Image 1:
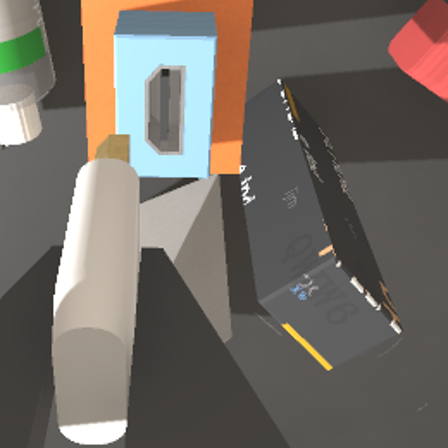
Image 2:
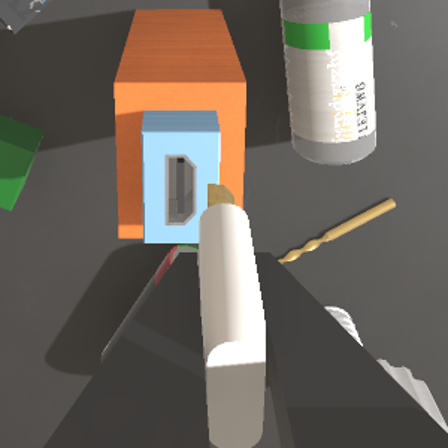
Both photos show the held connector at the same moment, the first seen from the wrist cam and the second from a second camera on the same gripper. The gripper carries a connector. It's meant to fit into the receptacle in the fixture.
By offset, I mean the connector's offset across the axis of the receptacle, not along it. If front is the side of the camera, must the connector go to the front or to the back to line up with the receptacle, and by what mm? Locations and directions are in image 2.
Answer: To the back, 2.3 mm.
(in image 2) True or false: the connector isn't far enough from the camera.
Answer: True
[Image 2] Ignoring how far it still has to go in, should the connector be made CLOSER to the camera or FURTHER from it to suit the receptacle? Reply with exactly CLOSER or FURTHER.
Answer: FURTHER
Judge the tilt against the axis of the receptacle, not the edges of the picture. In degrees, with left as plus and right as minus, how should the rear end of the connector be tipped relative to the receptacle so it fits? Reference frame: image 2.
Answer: -2°
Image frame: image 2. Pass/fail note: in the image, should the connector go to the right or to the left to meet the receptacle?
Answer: To the left
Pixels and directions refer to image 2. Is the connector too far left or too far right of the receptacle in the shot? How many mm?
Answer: Right, 6.8 mm
